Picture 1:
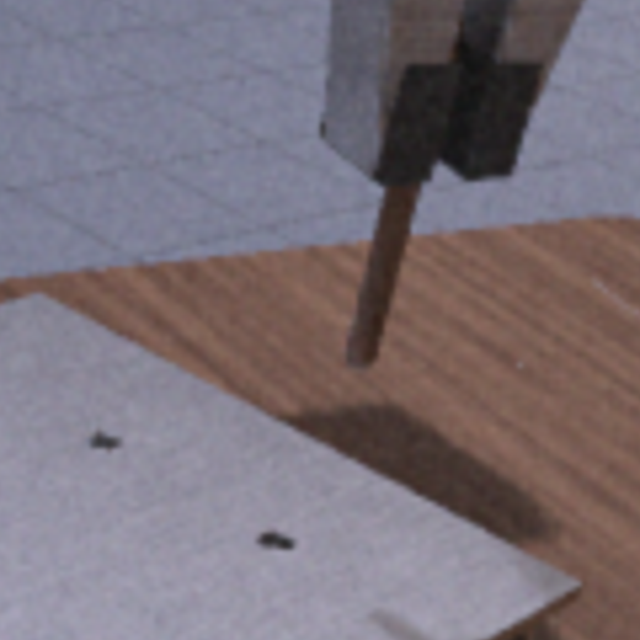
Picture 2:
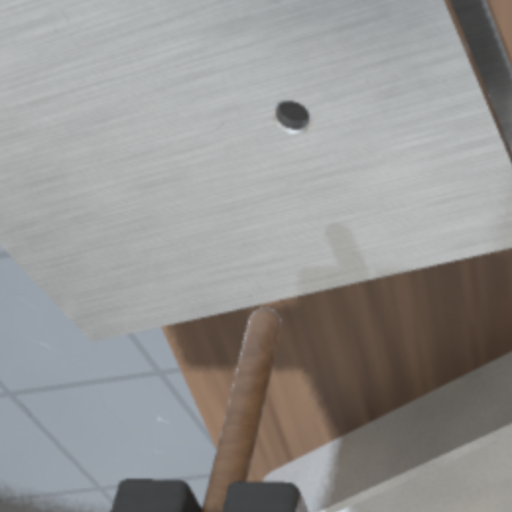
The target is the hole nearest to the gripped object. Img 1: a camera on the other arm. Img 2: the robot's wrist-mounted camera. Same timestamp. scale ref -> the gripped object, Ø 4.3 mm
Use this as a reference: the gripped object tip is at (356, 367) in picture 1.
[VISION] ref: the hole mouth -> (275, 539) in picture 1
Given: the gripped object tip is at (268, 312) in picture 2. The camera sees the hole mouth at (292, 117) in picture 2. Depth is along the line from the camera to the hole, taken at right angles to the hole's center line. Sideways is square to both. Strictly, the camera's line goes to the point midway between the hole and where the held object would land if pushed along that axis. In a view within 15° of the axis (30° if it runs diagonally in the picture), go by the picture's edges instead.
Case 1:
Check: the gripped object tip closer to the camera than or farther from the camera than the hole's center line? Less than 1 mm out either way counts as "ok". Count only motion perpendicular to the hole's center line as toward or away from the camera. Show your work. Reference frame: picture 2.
Picture 2: tip at (268, 312), hole at (292, 117)
Picture 1: tip at (356, 367), hole at (275, 539)
Let g be the gap along the axis, d the offset away from picture 2's camera, and s the offset to the right in picture 2
s ≈ 4.2 mm
In picture 2 it looks 24.7 mm out along the axis: 0.61 g + 0.79 d - 0.02 s = 24.7
In picture 1 it looks 23.2 mm out along the axis: 0.87 g - 0.48 d + 0.13 s = 23.2
Solving: g = 30.4 mm, d = 7.9 mm
Answer: Farther
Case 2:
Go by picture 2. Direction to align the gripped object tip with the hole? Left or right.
Left
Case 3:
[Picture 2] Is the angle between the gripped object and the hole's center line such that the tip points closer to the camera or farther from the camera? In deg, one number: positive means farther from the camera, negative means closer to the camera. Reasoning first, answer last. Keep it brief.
If it were straight, the gripped object would be seen about 48° from end-on
It's seen about 51° from end-on
Its tail end leans 51 - 48 = 3° farther from the camera, so its tip points closer to the camera
Answer: -3
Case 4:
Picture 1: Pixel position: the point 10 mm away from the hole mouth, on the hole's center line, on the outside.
(287, 475)
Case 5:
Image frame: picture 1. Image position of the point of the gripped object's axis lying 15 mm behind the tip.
(383, 262)
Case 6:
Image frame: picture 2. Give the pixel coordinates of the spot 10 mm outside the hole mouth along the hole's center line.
(278, 160)
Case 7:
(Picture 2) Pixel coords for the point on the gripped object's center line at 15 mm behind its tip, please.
(246, 404)
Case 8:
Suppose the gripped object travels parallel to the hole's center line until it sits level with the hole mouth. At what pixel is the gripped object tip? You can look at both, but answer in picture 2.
(308, 167)
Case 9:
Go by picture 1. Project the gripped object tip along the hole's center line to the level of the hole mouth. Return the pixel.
(315, 572)
